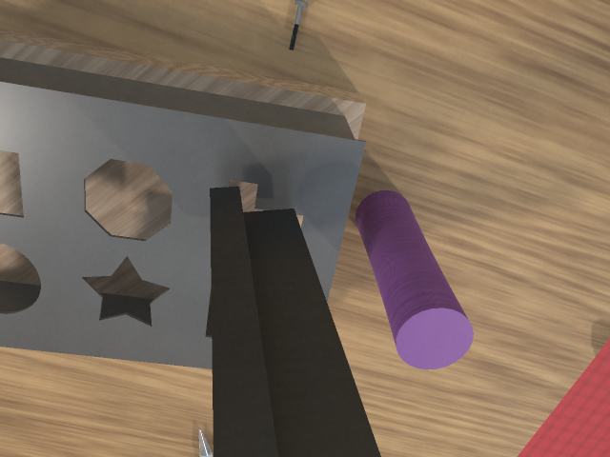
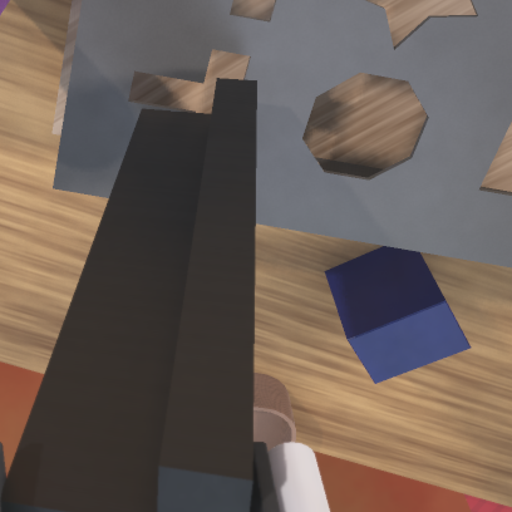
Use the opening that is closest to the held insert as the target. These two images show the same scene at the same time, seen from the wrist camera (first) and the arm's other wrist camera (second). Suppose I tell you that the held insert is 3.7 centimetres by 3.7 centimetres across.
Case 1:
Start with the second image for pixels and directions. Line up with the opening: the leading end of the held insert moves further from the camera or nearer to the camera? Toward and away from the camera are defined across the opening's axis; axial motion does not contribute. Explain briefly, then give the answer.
The second image: tip at (196, 128), opening at (184, 95)
The first image: tip at (254, 222), opening at (263, 221)
Let g be the gap along the axis, d the offset away from the second image's camera, and s the offset to the right in the second image
s ≈ 3.0 mm
In the second image it looks 11.0 mm out along the axis: 0.43 g + 0.9 d - 0.01 s = 11.0
In the first image it looks 1.0 mm out along the axis: 0.44 g - 0.87 d + 0.21 s = 1.0
Solving: g = 12.9 mm, d = 6.1 mm
Answer: nearer
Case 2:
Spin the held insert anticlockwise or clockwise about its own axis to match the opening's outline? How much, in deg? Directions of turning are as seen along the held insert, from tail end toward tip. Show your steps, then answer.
Across its tip, its midline runs from (141, 123) to (252, 132)
Matched to the opening, that would run from (142, 115) to (251, 141)
So it's rolled about 10° anticlockwise
Answer: clockwise, 10°
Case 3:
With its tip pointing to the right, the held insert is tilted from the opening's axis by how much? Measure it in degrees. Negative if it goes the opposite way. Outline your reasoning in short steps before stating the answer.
Tip at (196, 128)
50 mm back along its center line: (181, 209)
If it were straight, that would be at (205, 215)
The difference has a component of 24.0 px to the left
At about 3.73 px/mm, that's 24.0 / 3.73 = 6.4 mm
Its tail end leans asin(6.4 / 50) = 7° that way, so its tip points to the right
Answer: 7
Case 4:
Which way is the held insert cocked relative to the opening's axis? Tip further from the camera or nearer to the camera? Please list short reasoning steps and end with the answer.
Tip at (196, 128)
50 mm back along its center line: (181, 209)
If it were straight, that would be at (205, 215)
The difference has a component of 6.5 px nearer to the camera
At about 3.08 px/mm, that's 6.5 / 3.08 = 2.1 mm
Its tail end leans asin(2.1 / 50) = 2° that way, so its tip points further from the camera
Answer: further
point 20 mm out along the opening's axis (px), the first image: (262, 240)
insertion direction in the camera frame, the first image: [-0.04, -0.45, 0.89]
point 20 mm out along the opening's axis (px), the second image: (186, 122)
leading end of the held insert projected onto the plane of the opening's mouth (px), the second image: (194, 110)
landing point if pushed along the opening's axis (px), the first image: (255, 210)
